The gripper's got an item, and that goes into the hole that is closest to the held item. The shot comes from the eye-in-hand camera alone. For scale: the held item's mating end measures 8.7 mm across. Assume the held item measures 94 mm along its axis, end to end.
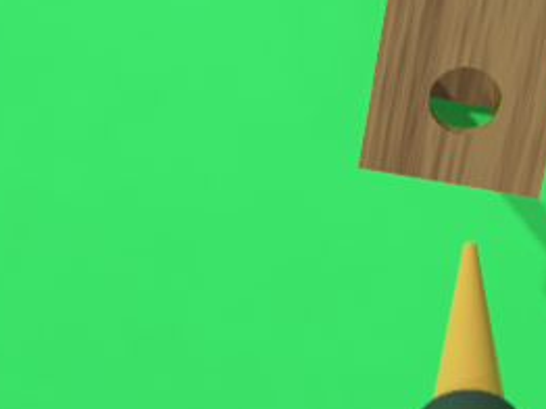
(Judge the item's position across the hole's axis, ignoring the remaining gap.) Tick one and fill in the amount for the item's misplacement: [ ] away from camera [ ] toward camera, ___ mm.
Away from camera, 4.8 mm
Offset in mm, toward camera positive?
-4.8 mm
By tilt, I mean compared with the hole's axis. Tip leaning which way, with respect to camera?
Toward the camera.
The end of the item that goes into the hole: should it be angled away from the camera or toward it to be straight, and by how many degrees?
Away from the camera, 6°
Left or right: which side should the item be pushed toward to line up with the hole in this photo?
left
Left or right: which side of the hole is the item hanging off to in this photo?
right
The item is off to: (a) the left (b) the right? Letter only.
b
